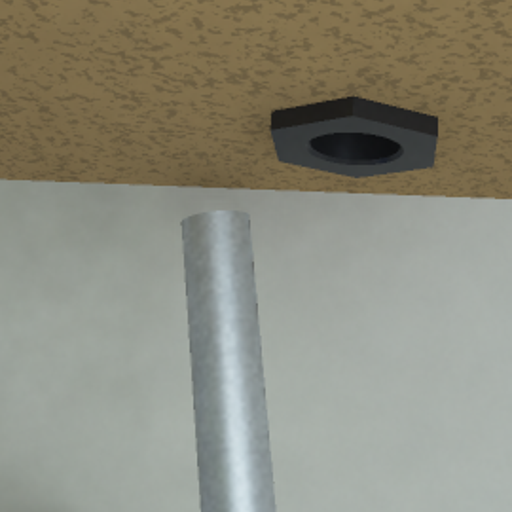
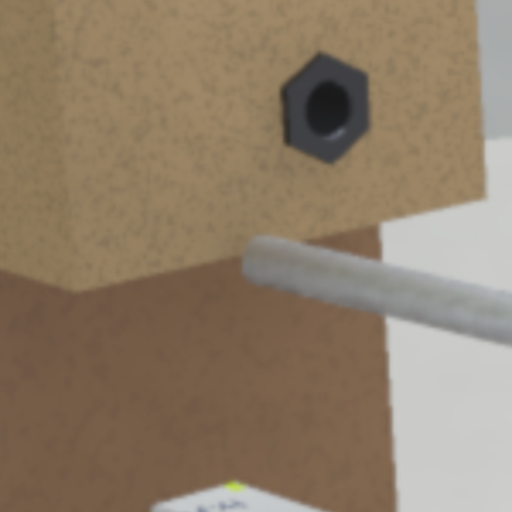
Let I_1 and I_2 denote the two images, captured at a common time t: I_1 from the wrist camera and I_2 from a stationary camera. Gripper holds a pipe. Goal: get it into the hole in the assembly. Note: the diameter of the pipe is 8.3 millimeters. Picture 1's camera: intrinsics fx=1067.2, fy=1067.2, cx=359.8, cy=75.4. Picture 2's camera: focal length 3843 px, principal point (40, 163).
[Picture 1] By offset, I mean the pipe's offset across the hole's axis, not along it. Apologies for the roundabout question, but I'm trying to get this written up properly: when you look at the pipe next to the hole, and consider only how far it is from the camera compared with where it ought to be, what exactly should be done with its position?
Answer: Move it closer to the camera
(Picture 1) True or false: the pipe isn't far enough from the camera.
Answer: False
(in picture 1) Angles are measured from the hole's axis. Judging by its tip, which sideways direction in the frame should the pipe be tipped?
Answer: Right
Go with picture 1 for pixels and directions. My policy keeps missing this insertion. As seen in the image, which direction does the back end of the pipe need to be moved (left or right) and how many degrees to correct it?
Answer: Left, 10 degrees
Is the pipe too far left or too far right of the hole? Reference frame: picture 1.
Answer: left
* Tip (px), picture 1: (215, 219)
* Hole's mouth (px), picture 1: (354, 149)
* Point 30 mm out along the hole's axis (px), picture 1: (339, 456)
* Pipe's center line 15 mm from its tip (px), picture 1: (225, 343)
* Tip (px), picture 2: (259, 259)
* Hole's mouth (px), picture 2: (329, 109)
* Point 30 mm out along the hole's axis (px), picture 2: (438, 132)
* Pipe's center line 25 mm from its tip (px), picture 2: (368, 285)
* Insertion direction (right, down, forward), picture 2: [-0.52, -0.14, 0.84]
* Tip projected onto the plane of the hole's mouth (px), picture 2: (253, 257)
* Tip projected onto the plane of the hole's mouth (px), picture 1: (217, 204)
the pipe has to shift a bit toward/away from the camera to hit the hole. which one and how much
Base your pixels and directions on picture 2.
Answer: away, 8.2 mm
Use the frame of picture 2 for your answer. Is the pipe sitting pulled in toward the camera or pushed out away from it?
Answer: Pulled in toward the camera, 8.2 mm.
